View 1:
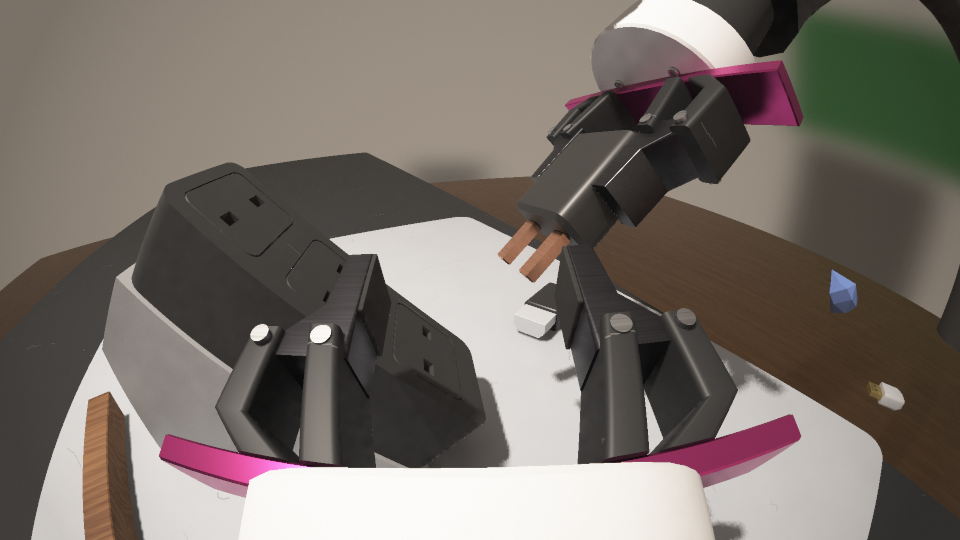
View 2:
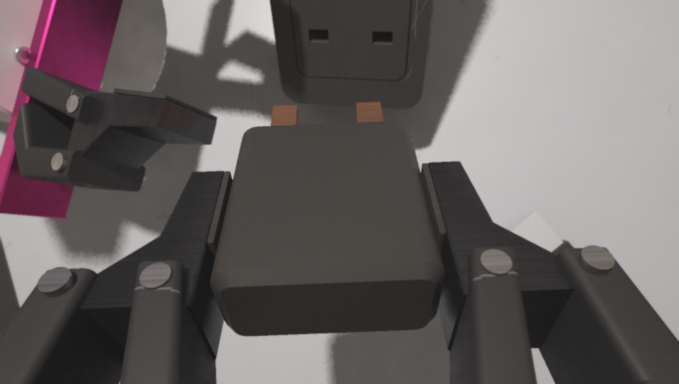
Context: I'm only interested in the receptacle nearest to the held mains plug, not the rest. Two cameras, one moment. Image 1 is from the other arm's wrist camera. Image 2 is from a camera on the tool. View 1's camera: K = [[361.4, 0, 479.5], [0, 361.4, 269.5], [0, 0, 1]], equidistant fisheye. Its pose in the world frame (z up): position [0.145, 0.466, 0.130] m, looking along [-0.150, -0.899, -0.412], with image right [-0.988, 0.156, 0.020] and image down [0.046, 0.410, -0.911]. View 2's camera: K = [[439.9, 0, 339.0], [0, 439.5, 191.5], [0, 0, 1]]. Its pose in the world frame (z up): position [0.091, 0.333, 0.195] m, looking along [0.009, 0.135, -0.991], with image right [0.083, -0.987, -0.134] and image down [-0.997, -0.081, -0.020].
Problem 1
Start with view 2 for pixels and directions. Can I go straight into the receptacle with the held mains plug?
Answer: Not yet. Tilt the held mains plug's tail end 10° left and 3° away from the camera, pivoting on its tip. Then guide it straight in.
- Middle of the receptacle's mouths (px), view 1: (427, 348)
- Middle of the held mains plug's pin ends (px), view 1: (513, 267)
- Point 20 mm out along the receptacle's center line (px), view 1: (463, 314)
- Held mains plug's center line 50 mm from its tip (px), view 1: (601, 167)
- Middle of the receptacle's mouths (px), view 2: (350, 37)
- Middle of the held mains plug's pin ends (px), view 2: (327, 109)
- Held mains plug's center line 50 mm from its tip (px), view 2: (328, 256)
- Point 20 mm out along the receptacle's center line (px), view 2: (341, 64)
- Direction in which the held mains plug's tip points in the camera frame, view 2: [-0.03, -0.69, 0.73]
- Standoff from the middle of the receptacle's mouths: 45 mm
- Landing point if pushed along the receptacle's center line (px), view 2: (350, 37)
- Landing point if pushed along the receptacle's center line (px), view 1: (428, 349)
